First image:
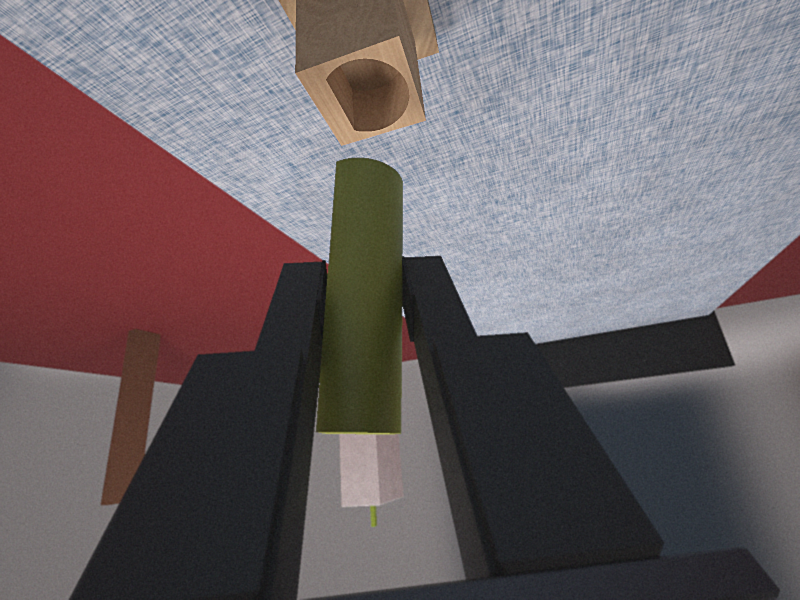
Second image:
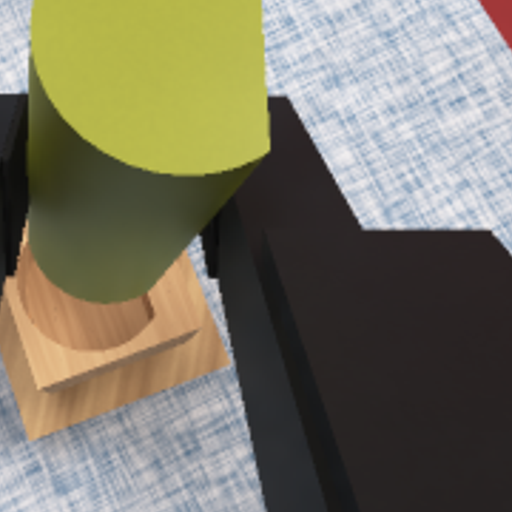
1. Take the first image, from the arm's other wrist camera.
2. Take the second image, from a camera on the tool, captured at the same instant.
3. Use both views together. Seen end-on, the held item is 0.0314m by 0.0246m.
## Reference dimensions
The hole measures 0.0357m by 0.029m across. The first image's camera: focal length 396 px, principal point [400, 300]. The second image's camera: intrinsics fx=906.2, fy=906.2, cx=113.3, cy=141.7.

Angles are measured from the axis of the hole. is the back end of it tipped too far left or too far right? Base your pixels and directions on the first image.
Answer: left
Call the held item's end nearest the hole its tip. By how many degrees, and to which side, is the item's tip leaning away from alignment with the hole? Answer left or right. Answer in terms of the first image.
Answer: 5 degrees, right
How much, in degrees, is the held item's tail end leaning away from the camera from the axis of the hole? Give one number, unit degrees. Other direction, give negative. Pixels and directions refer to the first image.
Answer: 1
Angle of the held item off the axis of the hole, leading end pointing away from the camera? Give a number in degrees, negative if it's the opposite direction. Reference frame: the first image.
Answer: -1
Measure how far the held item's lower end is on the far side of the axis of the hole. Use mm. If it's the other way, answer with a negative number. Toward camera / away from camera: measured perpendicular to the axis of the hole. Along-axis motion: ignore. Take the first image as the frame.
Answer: 4.4
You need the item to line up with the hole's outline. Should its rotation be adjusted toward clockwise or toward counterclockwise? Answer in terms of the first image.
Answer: It should be adjusted toward counterclockwise.
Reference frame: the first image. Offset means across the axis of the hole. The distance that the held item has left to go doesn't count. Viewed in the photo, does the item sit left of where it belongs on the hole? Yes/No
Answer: Yes
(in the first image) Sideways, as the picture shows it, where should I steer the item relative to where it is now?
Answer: Further right
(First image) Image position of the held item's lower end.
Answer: [362, 184]
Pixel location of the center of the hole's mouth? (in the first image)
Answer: [366, 98]
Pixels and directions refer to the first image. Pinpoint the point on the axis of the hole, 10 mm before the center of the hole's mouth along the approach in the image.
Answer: [367, 117]
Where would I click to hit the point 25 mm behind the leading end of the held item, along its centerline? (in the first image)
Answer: [359, 242]
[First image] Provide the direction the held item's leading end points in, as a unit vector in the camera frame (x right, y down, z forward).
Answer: [0.01, -0.94, 0.33]
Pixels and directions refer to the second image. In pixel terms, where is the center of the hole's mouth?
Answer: [91, 275]
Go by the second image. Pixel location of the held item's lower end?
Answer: [105, 224]
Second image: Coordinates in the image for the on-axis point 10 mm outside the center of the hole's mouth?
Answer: [90, 269]
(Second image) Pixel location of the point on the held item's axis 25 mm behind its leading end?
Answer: [117, 192]
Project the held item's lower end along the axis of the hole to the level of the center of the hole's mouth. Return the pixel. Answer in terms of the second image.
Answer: [106, 257]
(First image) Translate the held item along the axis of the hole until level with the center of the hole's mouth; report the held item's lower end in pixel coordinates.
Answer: [357, 107]
